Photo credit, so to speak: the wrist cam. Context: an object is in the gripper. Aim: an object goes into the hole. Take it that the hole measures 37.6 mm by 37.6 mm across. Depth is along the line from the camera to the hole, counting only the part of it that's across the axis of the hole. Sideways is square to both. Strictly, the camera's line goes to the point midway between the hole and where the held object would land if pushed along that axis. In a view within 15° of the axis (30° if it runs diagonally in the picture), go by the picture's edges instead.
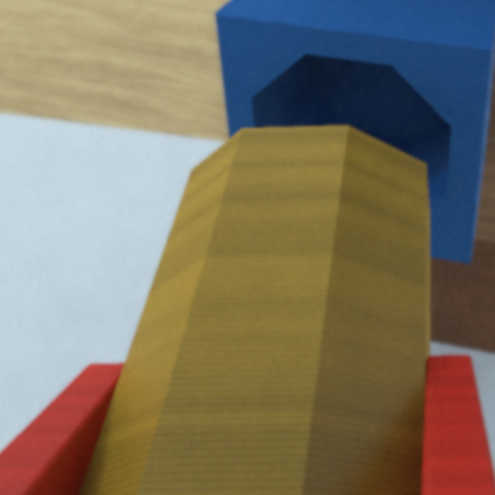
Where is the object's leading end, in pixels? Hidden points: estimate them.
(316, 191)

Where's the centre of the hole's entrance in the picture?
(349, 146)

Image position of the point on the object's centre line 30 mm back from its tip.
(281, 416)

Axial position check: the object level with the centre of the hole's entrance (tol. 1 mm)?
no

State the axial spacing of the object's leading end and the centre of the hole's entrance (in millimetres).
13.6 mm

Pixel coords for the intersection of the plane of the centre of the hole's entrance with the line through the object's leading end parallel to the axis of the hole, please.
(342, 139)

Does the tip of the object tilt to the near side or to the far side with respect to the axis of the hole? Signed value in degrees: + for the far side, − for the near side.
-14

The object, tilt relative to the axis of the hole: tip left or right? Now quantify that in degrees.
left, 17°

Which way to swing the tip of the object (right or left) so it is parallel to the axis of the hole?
right
